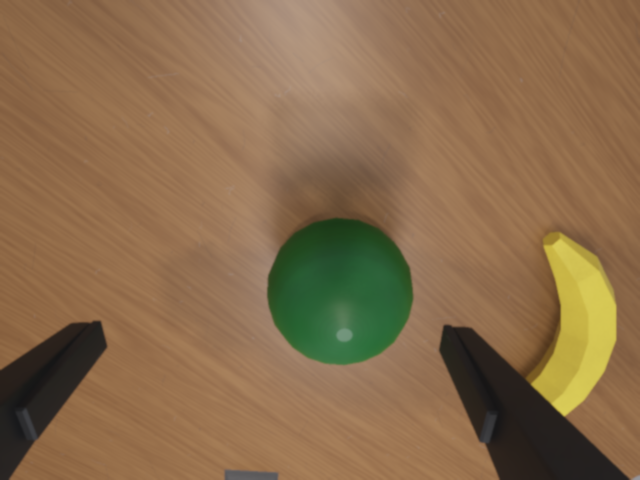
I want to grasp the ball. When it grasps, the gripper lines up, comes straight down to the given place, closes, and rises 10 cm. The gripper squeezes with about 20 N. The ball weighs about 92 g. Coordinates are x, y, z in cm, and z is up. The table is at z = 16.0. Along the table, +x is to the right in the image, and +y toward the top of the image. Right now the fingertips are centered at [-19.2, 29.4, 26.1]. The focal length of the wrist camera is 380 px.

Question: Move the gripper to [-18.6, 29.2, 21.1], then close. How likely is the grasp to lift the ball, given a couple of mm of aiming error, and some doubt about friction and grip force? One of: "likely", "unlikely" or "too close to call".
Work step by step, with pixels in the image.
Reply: Open fingertips: [184, 256] and [416, 259]
Their height above the table: 5.1 cm
Way in: clear.
The fingers overlap it by 0.8 cm from their tips.
They meet a corner or a slope.
That's too steep for friction to hold.
Answer: unlikely
